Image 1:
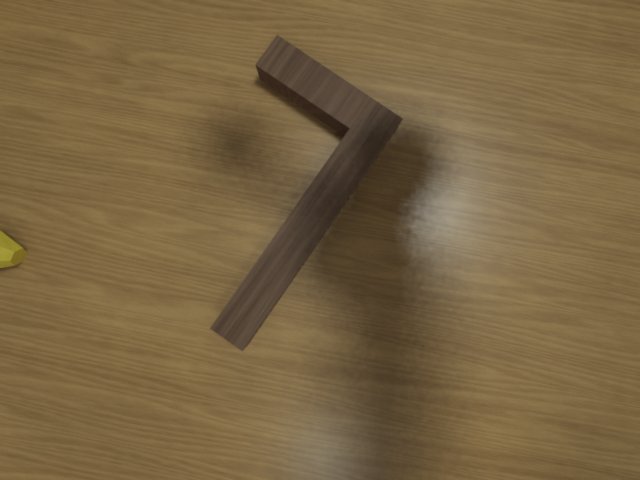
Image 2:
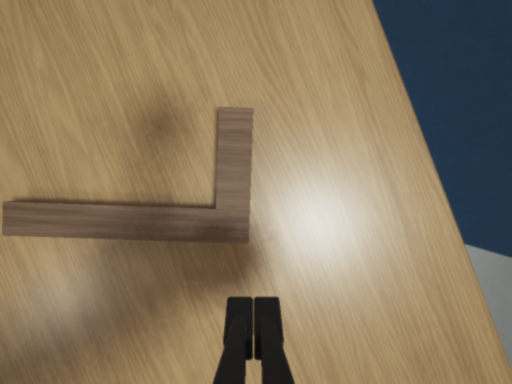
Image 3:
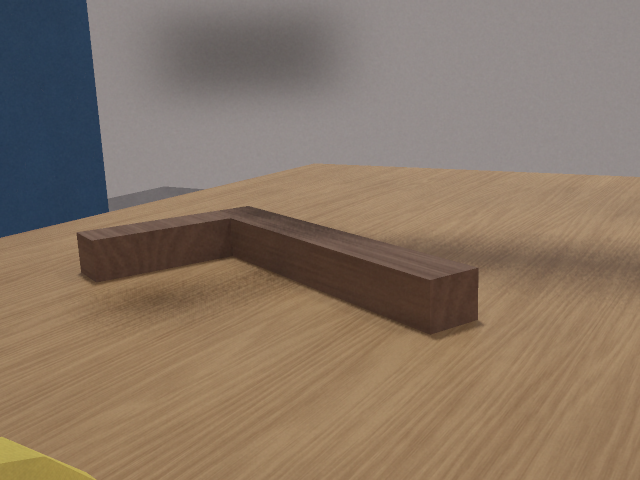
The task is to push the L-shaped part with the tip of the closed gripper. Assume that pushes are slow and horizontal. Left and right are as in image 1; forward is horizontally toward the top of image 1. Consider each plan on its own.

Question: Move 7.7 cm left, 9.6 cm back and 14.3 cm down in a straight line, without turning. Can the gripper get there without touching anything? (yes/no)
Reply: no

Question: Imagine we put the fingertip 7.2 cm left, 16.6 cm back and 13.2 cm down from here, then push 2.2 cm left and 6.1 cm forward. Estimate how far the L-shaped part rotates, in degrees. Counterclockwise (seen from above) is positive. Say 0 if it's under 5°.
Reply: -10

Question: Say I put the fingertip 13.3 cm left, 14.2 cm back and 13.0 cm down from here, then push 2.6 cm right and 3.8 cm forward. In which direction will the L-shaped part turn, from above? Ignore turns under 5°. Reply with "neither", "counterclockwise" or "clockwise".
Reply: neither

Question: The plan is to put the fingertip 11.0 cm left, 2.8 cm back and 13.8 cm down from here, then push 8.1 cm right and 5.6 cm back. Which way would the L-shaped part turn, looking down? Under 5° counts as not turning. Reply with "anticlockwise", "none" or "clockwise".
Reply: anticlockwise

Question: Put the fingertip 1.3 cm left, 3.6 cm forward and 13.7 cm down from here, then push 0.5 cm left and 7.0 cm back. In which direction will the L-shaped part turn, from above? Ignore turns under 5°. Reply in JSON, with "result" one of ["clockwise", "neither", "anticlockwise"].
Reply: {"result": "clockwise"}

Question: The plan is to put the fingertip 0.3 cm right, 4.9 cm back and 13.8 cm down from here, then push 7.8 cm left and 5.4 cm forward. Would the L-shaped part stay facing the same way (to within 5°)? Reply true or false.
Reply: false

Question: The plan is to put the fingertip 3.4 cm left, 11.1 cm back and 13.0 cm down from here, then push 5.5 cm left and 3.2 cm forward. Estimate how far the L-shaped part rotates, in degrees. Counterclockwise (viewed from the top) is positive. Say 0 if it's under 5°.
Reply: -18

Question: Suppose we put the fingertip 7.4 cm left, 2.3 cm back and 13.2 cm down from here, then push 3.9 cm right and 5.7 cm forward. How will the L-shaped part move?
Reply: It slides, and turns clockwise by about 5° (seen from above).
